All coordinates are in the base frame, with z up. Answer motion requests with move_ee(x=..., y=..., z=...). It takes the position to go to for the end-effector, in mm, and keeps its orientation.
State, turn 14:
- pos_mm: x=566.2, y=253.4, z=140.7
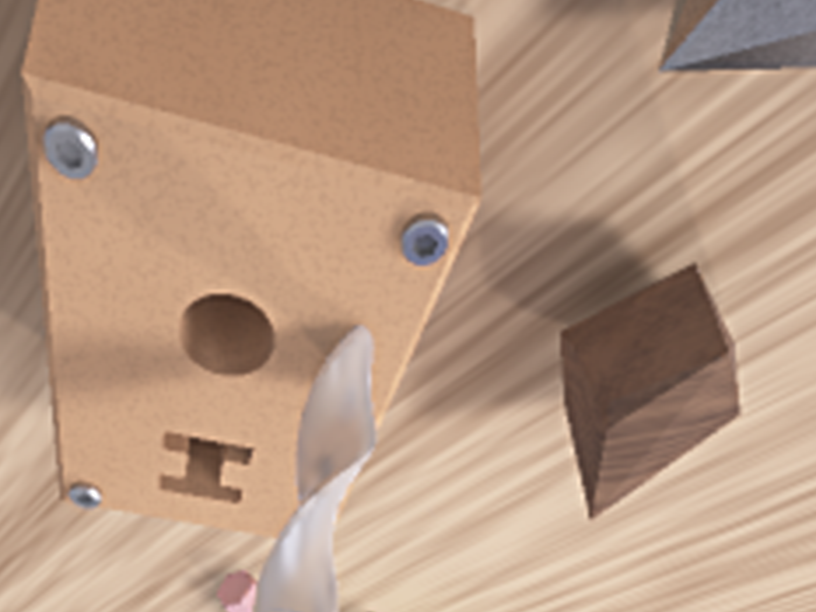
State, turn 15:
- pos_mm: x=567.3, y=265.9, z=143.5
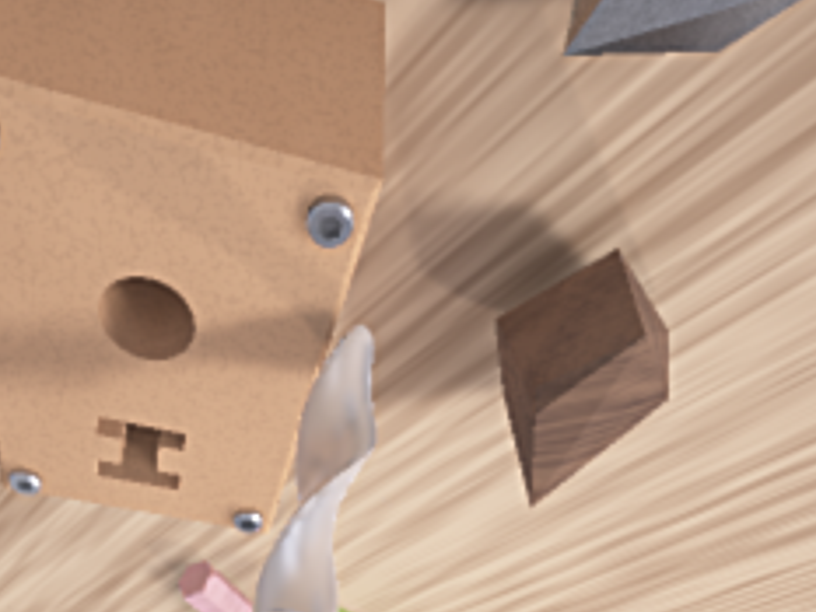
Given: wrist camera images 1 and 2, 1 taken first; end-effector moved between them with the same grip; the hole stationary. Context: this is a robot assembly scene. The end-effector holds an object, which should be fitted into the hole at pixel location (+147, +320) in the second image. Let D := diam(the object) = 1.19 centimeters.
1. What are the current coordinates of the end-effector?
x=567.3, y=265.9, z=143.5
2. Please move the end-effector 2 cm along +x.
move_ee(x=587.3, y=265.9, z=143.5)
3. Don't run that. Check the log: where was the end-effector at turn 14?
x=566.2, y=253.4, z=140.7
